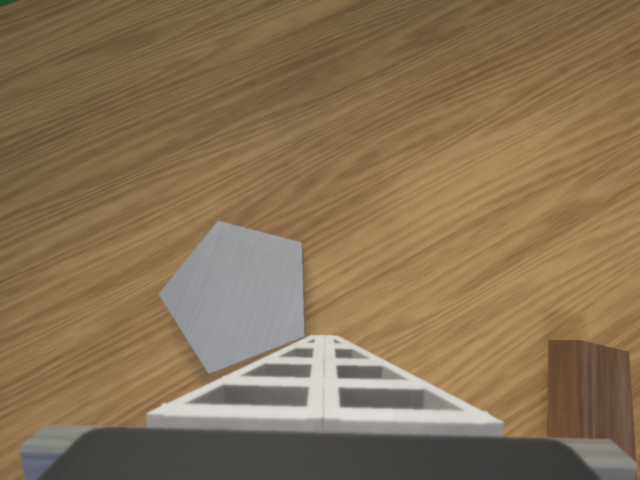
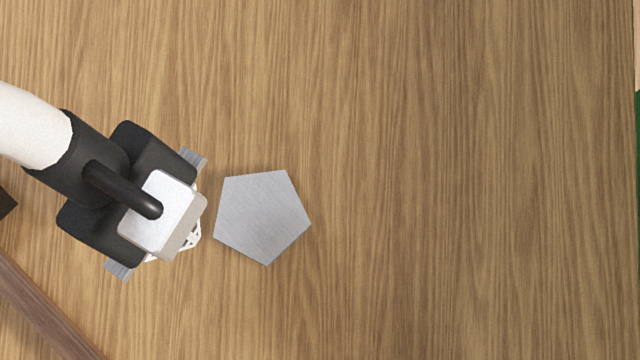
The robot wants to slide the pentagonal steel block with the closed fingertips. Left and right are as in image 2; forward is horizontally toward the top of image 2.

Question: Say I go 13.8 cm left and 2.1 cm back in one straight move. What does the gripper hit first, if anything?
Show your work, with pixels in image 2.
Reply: Path of the gripper's tip: (194, 239) to (11, 267)
Height above the table: 6.0 cm to 6.0 cm
Nothing is in the way.
Answer: Nothing
